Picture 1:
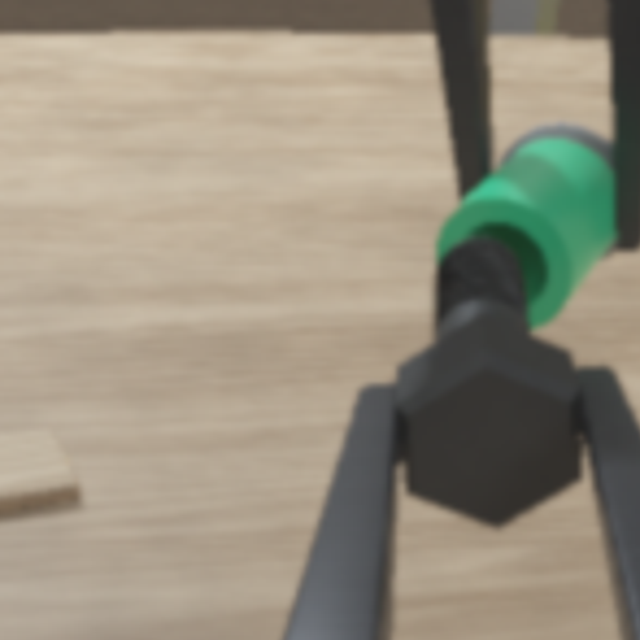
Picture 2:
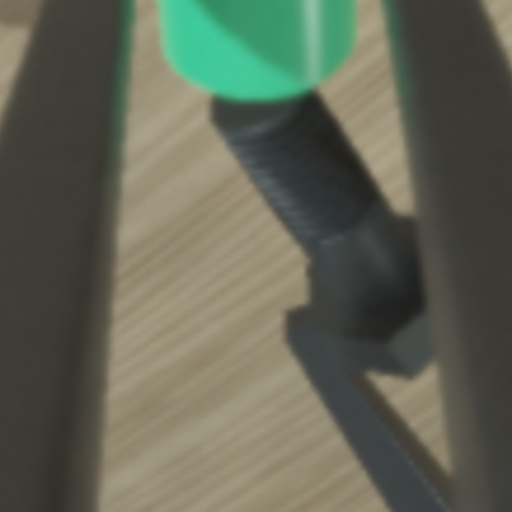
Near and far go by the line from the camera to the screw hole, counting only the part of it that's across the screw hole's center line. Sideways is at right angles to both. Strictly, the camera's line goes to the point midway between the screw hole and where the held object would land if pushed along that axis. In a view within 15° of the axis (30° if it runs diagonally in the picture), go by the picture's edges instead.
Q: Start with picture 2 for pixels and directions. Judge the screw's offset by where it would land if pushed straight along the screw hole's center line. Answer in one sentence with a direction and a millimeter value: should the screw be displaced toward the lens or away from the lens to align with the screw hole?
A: It should be displaced 1.5 mm away from the lens.

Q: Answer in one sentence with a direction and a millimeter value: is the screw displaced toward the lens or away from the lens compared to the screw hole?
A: It is displaced 1.5 mm toward the lens.

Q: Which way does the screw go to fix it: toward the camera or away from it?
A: Away from the camera, 1.5 mm.

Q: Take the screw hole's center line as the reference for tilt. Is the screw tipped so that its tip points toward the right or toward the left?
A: Its tip points toward the left.

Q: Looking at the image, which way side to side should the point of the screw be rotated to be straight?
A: Right
